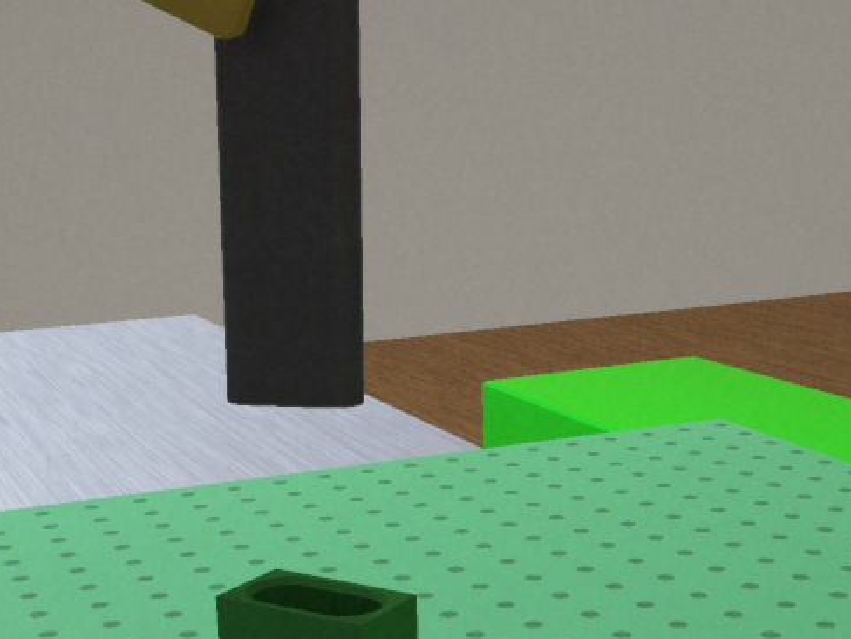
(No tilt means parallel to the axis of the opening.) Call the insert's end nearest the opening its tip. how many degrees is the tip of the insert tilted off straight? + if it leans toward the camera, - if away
+3°
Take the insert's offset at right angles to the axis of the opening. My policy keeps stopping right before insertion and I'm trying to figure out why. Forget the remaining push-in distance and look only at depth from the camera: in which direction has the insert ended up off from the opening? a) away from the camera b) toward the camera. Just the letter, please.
a
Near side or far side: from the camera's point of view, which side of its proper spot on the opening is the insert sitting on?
Far side
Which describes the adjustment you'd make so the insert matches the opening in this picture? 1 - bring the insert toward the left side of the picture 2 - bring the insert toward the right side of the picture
2
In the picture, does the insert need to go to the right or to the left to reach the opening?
It needs to go to the right.
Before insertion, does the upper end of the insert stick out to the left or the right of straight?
right
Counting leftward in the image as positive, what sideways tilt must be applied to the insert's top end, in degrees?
2°
